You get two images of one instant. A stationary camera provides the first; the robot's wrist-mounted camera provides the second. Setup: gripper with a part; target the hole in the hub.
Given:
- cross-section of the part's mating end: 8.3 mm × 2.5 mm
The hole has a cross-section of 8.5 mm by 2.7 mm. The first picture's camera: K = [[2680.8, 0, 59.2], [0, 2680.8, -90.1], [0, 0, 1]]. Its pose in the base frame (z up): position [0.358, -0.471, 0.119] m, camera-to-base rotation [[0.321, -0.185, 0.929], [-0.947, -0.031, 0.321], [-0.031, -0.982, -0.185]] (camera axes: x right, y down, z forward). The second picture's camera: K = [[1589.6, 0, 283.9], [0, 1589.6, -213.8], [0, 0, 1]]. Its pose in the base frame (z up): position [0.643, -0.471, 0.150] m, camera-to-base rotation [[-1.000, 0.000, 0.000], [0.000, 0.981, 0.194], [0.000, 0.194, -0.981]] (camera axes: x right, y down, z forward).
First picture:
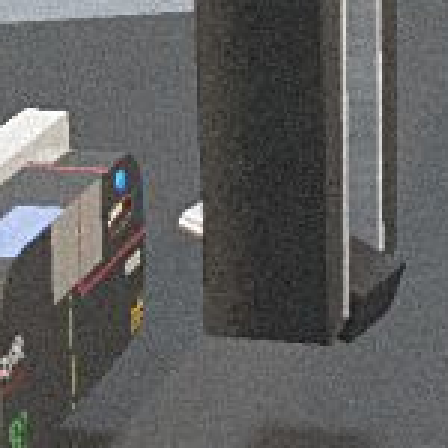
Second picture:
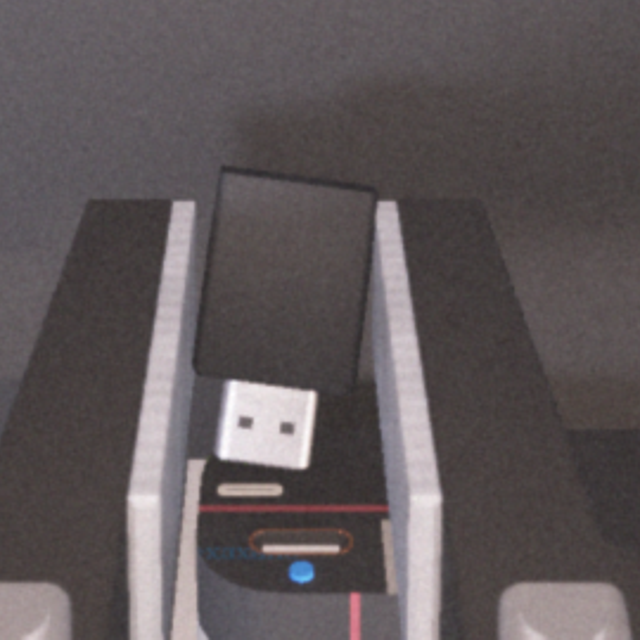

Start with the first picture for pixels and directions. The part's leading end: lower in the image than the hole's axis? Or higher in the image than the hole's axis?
higher
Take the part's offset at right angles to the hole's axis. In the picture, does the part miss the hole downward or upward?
It misses upward in the picture.
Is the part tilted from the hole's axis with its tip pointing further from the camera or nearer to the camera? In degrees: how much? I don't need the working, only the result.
2 degrees further
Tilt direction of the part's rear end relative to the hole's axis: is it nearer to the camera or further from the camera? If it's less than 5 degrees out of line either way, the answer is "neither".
neither
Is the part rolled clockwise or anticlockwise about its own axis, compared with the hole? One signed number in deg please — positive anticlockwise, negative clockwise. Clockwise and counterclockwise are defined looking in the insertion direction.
0
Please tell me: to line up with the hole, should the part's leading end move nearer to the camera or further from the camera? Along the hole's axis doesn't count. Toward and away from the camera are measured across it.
nearer
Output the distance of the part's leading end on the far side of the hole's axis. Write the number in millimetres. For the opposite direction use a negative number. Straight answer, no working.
+3.5
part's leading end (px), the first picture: [191, 214]
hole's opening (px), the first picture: [120, 215]
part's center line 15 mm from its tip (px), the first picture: [305, 268]
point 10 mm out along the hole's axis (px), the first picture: [203, 221]
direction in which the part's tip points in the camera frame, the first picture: [-0.85, -0.37, 0.37]
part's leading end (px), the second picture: [260, 461]
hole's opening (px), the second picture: [301, 541]
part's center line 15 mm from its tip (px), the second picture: [284, 284]
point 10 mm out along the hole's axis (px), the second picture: [301, 438]
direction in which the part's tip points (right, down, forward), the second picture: [-0.14, 0.98, -0.13]
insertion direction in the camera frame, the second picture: [0.00, 0.98, 0.19]
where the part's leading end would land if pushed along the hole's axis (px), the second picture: [261, 538]
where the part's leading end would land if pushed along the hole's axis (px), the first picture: [129, 209]
